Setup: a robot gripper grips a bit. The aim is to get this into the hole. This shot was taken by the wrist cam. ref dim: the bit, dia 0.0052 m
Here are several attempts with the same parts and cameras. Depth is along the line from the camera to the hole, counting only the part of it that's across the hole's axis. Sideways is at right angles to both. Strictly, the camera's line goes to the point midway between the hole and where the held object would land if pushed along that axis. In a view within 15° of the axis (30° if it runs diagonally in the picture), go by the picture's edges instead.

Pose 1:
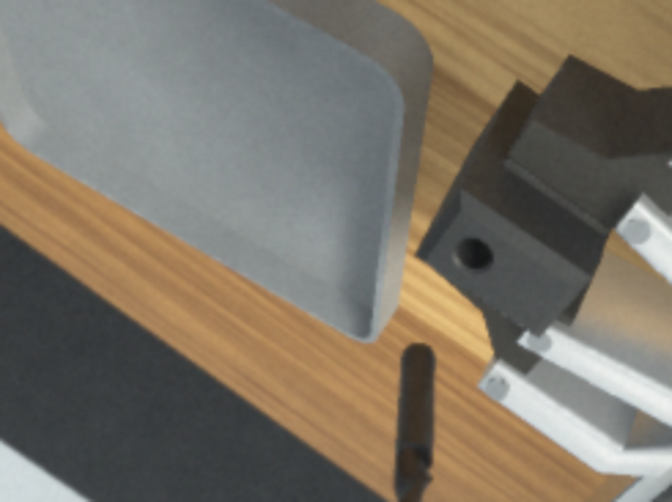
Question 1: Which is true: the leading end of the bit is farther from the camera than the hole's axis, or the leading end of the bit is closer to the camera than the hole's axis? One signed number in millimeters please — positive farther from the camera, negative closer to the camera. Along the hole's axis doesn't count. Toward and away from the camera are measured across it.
-2
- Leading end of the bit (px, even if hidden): (418, 356)
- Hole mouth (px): (472, 255)
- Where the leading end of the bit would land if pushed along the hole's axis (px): (473, 245)

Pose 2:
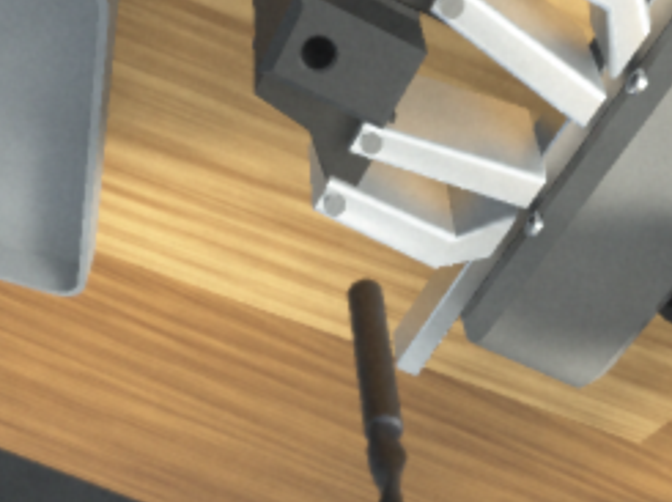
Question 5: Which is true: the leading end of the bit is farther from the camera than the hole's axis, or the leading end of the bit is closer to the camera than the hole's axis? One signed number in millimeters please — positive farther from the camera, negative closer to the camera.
+3
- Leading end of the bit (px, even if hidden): (364, 291)
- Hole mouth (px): (317, 54)
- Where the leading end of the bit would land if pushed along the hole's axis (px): (334, 68)

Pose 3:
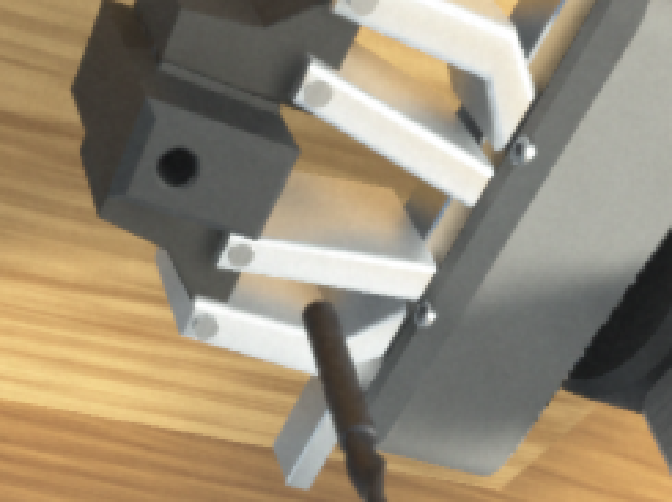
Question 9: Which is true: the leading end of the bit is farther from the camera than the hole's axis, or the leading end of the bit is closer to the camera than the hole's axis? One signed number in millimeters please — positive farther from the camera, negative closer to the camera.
+16
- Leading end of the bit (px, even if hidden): (318, 313)
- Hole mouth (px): (177, 169)
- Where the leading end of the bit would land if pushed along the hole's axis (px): (275, 226)

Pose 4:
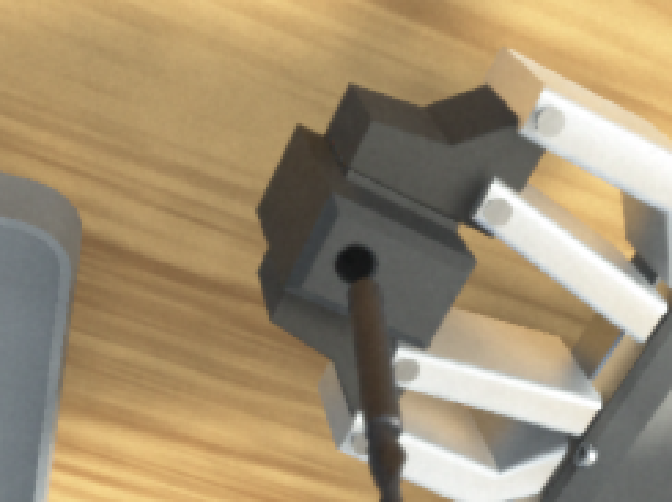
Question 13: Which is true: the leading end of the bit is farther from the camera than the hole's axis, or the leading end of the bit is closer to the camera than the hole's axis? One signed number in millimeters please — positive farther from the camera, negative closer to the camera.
0
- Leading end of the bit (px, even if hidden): (364, 291)
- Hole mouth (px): (354, 266)
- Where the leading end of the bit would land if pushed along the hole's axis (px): (353, 267)

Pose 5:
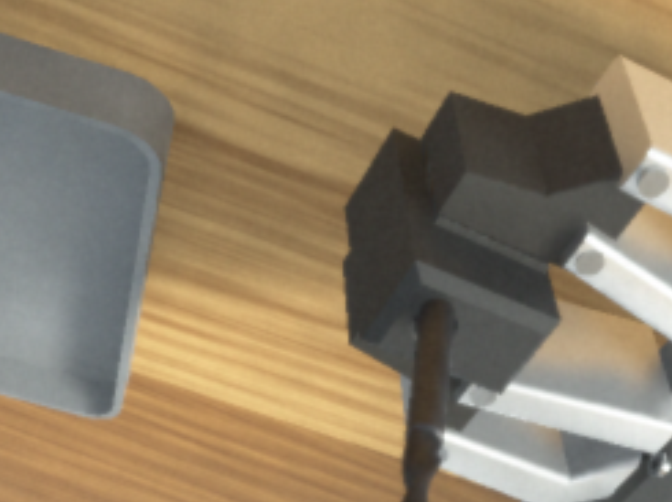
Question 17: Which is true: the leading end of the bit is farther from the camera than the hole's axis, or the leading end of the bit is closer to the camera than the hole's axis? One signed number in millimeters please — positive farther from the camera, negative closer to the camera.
-3
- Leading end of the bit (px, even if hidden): (437, 311)
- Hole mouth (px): (434, 327)
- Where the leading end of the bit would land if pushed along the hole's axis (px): (437, 309)

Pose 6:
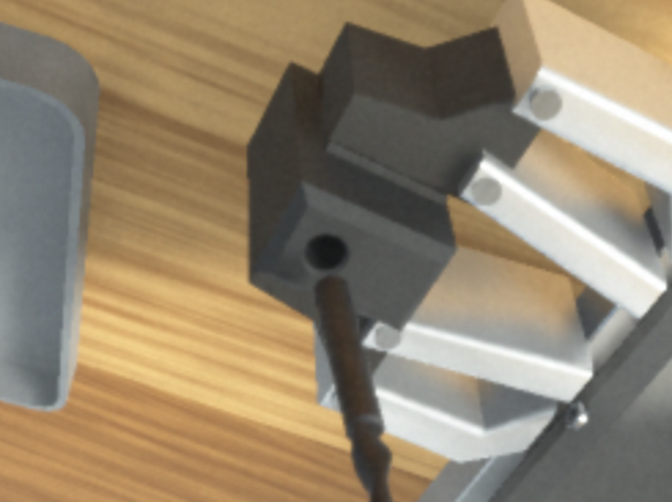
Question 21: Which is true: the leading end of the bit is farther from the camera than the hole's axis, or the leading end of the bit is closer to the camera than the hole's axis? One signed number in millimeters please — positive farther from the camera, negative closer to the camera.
+2
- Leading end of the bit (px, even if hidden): (330, 288)
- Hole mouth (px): (325, 255)
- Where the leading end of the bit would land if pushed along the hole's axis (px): (328, 268)

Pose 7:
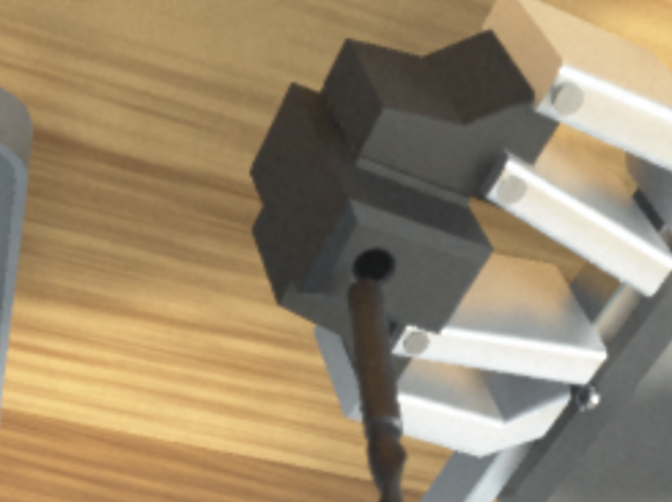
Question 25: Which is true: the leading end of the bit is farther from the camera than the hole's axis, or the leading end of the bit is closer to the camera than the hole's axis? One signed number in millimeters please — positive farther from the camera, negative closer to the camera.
0
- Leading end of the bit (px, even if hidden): (364, 291)
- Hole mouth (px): (372, 269)
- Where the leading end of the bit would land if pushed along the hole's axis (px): (357, 276)

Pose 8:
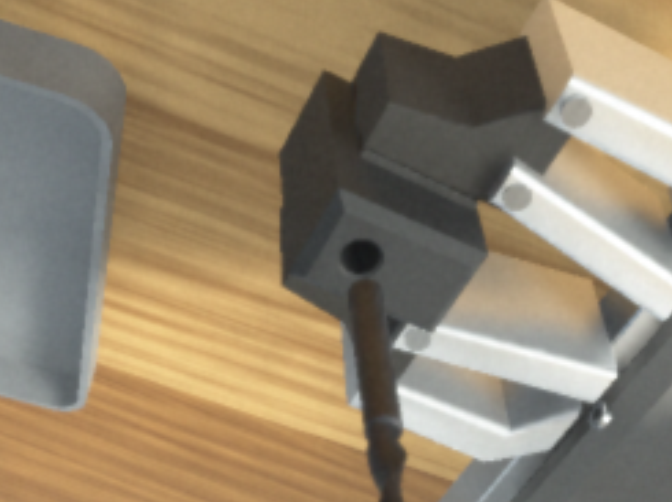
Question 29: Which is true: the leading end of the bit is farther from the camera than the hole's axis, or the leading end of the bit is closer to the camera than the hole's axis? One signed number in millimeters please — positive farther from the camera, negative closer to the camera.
0
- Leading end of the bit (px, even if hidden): (364, 291)
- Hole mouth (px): (360, 259)
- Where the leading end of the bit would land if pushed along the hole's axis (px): (360, 259)
